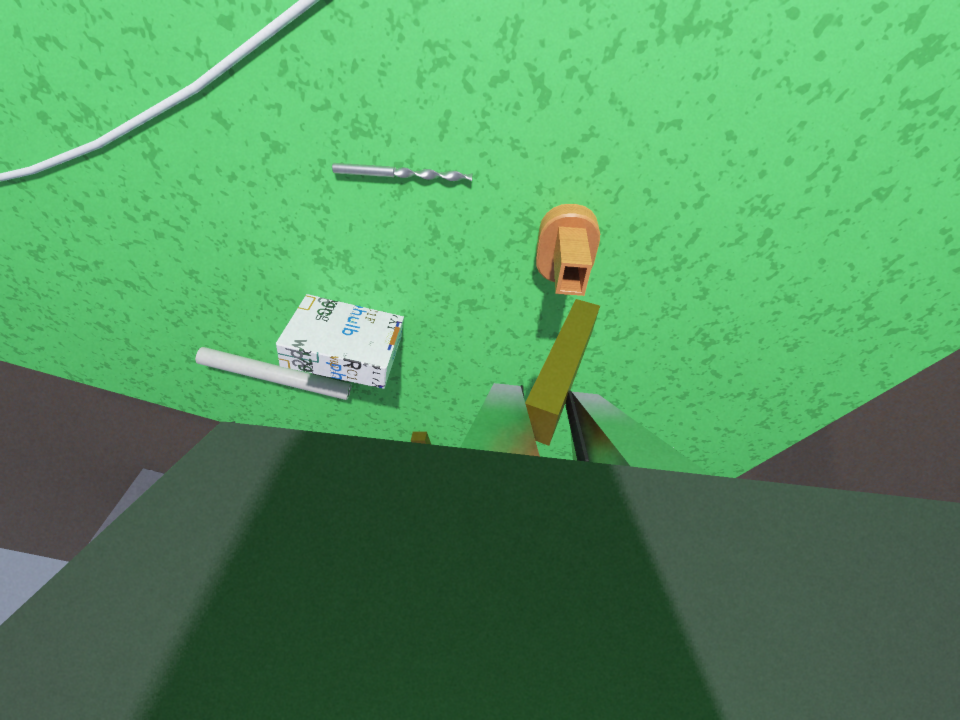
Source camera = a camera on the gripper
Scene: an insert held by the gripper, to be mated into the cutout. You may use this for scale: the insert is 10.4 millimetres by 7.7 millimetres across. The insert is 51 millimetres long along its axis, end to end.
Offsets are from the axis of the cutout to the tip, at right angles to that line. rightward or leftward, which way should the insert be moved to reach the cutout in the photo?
leftward
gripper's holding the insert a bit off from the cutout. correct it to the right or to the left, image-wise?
to the left
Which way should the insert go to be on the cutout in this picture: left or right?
left
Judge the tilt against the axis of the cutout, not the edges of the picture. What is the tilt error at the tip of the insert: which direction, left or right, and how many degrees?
Right, 15°
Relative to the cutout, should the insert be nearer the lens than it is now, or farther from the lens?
Farther
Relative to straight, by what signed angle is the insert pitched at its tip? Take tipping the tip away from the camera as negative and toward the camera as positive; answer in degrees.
-12°
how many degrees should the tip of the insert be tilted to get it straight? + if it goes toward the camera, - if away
+12°
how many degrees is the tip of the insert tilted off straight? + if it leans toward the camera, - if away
-12°
